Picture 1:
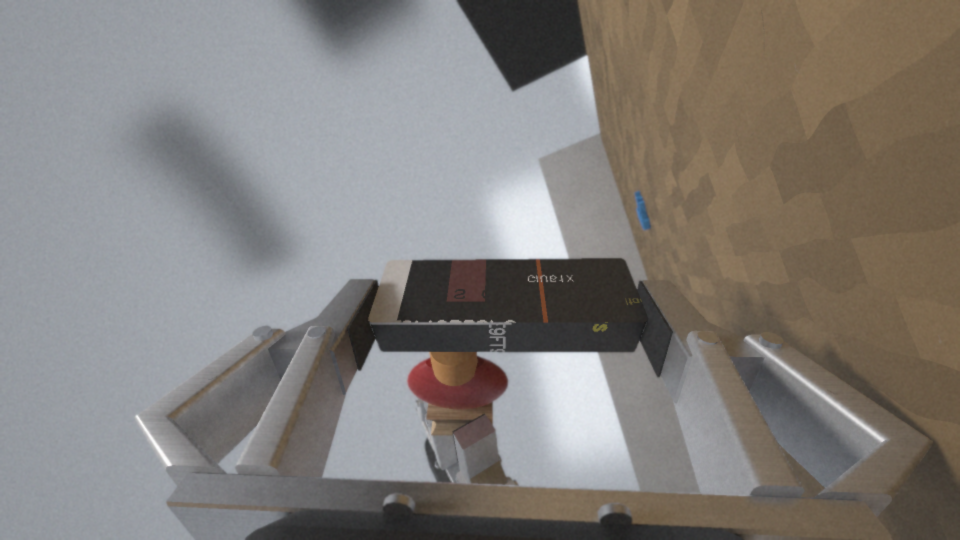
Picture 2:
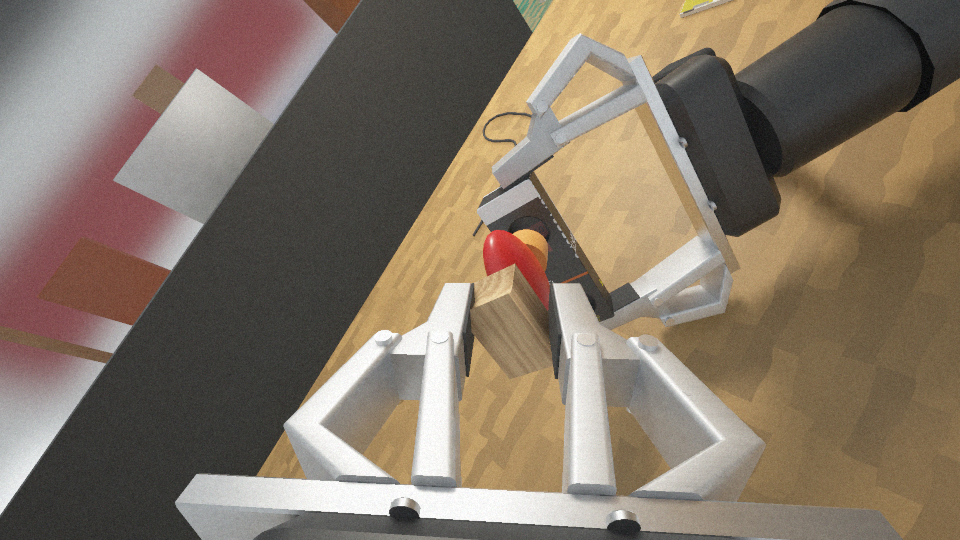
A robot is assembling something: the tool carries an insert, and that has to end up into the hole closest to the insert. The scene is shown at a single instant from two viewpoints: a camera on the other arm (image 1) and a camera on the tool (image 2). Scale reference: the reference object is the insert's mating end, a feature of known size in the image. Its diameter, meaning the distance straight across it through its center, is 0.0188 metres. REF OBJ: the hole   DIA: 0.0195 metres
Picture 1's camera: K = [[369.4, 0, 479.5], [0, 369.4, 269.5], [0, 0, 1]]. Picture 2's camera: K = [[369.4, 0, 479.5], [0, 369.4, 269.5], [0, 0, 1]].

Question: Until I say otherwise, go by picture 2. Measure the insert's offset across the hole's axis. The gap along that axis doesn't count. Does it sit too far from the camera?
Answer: No.
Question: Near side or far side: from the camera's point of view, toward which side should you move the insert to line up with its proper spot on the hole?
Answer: Far side
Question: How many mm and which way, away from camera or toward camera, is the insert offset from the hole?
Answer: 1.8 mm toward the camera.
